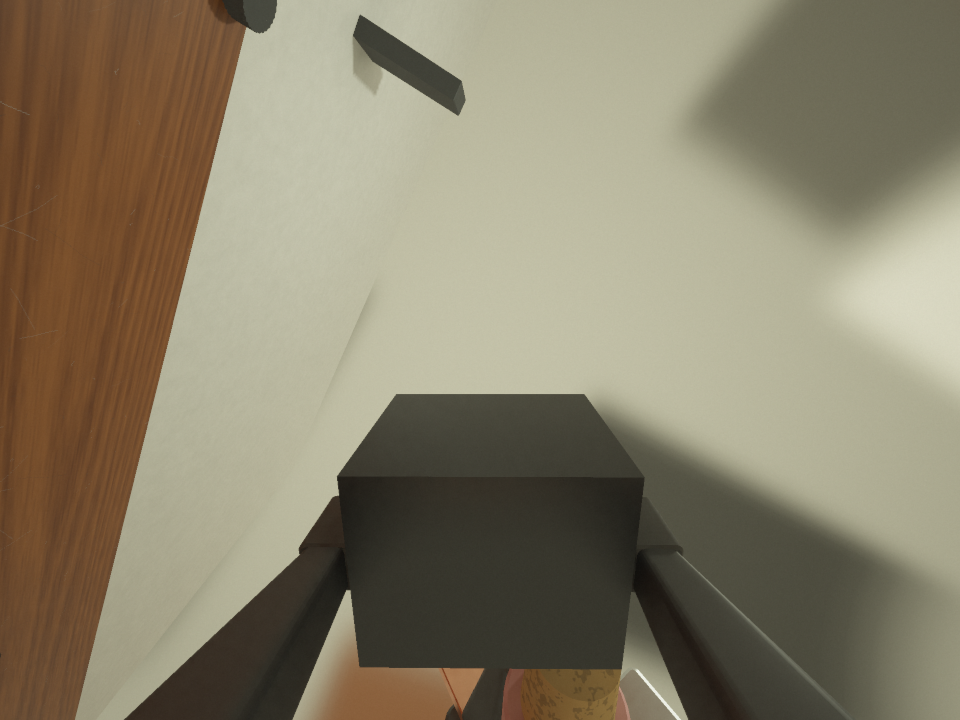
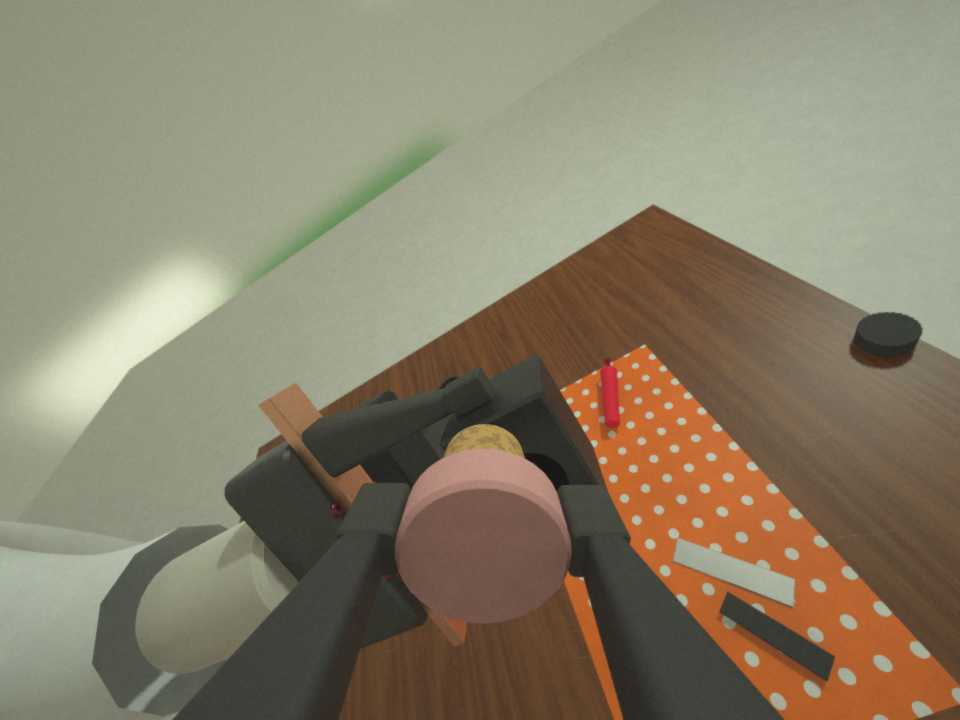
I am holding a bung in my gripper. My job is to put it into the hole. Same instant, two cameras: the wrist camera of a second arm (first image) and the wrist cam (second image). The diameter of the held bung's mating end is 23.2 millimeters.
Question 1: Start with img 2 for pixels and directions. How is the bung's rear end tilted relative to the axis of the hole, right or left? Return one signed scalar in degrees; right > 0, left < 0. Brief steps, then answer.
Leading end at [484, 459]
30 mm back along its center line: [483, 546]
If it were straight, that would be at [467, 548]
The difference has a component of 15.6 px right
At about 5.26 px/mm, that's 15.6 / 5.26 = 3.0 mm
Its rear end leans asin(3.0 / 30) = 6° that way, so its leading end points left
=> 6
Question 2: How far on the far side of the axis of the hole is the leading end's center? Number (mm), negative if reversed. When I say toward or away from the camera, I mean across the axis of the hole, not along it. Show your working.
Img 2: leading end at [484, 459], hole at [531, 485]
Img 1: leading end at [575, 648], hole at [477, 586]
Let g be the gap along the axis, d the offset away from img 2's camera, and s the offset to the right in img 2
s ≈ -14.2 mm
In img 2 it looks -6.3 mm out along the axis: 0.59 g + 0.8 d + 0.08 s = -6.3
In img 1 it looks 23.3 mm across the axis (right is positive): -0.85 d - 0.52 s = 23.3
Solving: g = 16.6 mm, d = -18.7 mm
=> -18.7
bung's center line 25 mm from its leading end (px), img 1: [564, 711]
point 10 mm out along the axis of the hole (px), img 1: [478, 620]
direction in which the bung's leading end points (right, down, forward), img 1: [0.04, -0.94, -0.34]
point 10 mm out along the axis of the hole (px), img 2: [531, 506]
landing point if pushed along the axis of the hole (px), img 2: [490, 430]
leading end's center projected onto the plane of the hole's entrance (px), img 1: [579, 592]
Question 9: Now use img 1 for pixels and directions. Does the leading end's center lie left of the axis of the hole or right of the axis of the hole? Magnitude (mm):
right, 23.4 mm
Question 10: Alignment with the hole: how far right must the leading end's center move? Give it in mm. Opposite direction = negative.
-23.4
